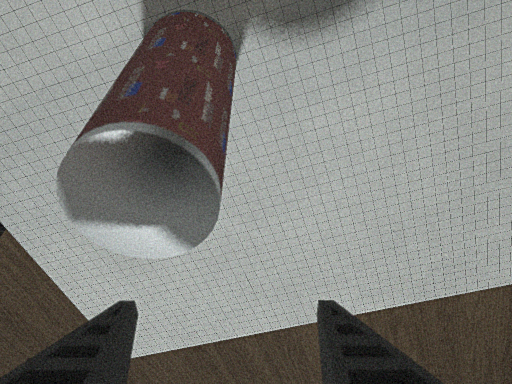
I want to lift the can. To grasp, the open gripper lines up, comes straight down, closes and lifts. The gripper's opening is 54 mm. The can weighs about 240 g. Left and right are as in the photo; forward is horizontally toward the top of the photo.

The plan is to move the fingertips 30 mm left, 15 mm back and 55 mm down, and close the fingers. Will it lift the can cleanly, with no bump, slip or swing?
No
